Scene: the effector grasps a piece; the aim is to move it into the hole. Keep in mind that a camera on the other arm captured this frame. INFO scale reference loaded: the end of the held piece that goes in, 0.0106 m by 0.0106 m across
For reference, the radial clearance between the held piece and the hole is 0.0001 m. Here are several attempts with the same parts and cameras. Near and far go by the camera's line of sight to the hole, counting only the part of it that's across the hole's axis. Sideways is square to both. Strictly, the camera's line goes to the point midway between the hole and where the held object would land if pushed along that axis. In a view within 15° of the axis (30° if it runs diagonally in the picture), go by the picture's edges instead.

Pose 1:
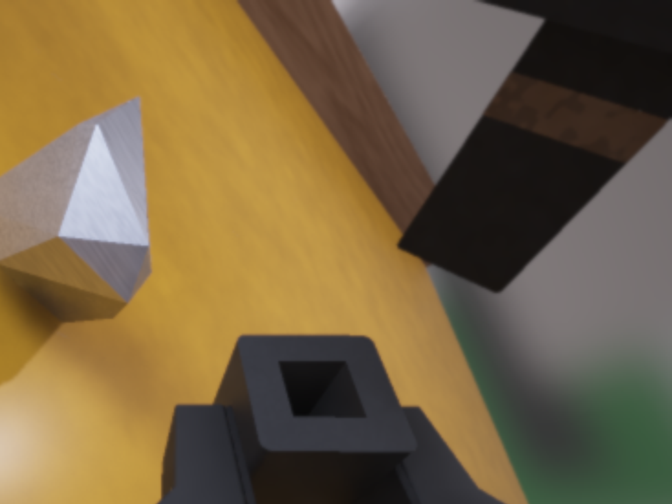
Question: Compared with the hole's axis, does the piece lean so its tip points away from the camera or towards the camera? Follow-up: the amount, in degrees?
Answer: Away, 1 deg

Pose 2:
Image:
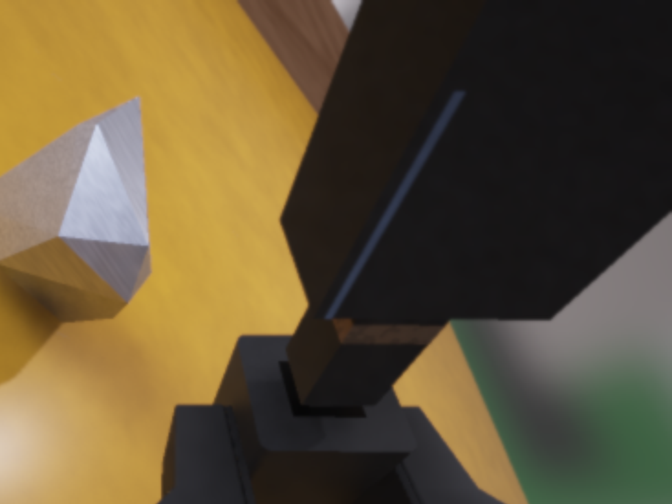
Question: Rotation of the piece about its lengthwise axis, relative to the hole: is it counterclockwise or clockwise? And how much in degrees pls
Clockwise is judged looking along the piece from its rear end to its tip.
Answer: 0 deg
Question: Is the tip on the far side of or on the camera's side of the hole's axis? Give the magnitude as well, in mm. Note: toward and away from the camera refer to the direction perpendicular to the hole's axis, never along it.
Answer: 0.0 mm
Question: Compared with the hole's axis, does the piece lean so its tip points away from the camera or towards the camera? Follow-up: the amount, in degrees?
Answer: 0 deg

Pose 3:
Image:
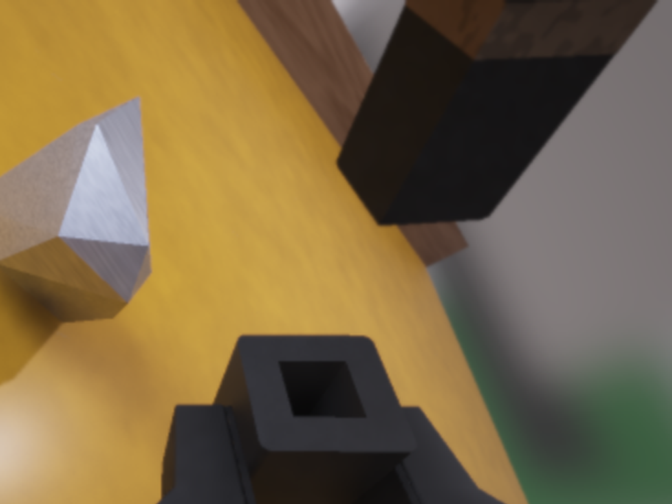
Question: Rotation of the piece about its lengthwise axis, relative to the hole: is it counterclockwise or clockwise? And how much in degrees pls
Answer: Counterclockwise, 6 deg
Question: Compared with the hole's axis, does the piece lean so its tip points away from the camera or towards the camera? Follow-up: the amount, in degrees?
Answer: 0 deg

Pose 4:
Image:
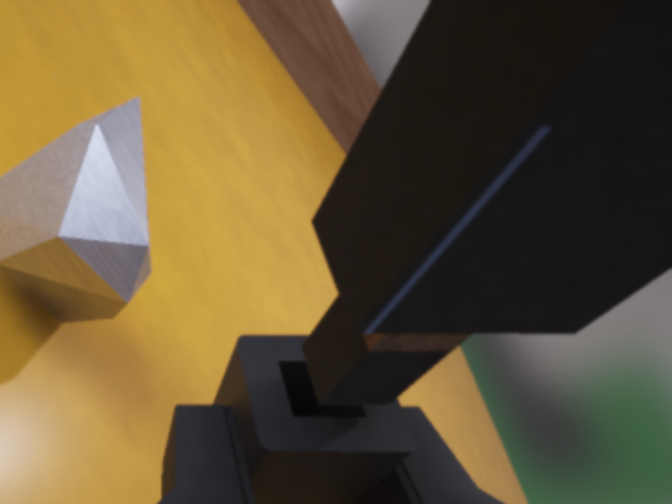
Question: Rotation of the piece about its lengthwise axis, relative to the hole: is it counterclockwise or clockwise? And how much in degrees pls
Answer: Counterclockwise, 3 deg
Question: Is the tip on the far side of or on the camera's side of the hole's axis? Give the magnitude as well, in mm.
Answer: Far side, 2.2 mm
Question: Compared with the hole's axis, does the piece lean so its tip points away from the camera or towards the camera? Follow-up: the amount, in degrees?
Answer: Away, 2 deg

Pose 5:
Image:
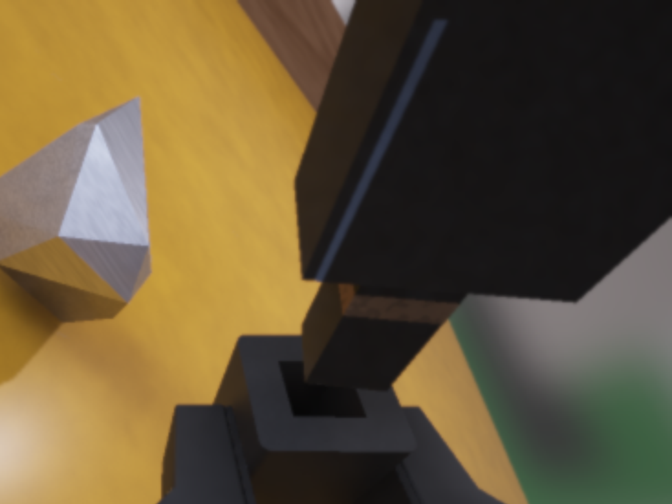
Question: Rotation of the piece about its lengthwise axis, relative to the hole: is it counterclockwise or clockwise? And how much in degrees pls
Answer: Clockwise, 10 deg
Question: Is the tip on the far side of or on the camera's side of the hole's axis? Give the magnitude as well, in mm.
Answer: 0.0 mm
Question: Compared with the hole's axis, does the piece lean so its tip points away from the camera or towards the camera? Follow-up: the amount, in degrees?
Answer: Away, 3 deg
